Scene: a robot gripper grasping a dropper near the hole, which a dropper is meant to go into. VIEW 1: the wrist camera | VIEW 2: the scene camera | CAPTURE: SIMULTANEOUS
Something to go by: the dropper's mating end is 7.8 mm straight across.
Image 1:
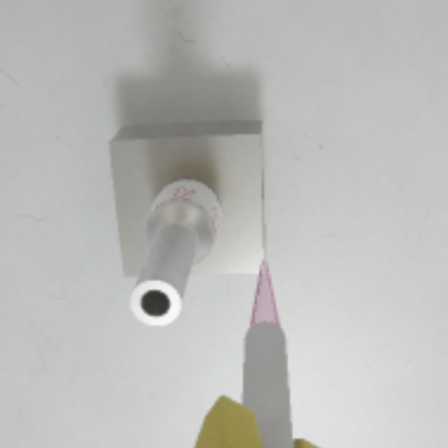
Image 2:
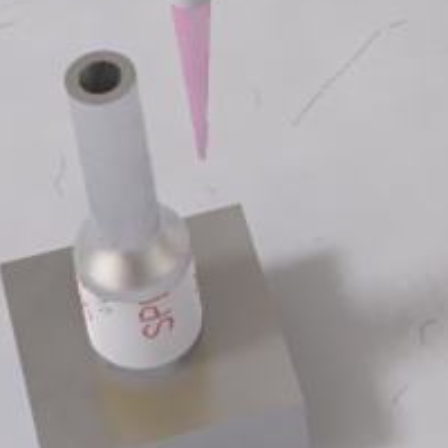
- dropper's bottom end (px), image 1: (264, 262)
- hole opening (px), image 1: (155, 303)
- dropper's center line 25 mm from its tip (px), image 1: (264, 297)
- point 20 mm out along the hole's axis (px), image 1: (144, 335)
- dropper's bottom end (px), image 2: (202, 156)
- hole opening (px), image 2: (100, 77)
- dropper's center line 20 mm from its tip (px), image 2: (197, 91)
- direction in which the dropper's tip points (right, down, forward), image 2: [0.01, 0.71, 0.71]
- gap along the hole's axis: 0.0063 m
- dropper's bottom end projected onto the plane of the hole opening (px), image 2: (205, 176)
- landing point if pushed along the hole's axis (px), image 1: (264, 254)
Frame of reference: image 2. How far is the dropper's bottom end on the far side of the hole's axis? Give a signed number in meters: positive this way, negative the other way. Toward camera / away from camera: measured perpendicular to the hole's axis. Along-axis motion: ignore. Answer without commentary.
-0.0316
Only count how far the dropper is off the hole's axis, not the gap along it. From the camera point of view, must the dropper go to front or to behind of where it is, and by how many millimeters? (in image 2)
To behind, 31.6 mm
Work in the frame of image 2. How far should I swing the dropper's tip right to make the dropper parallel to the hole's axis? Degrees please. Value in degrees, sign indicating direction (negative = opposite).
2
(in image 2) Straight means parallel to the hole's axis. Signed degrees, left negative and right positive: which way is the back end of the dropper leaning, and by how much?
+2°
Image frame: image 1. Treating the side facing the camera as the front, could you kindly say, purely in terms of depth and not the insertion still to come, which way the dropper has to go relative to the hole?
Toward the back
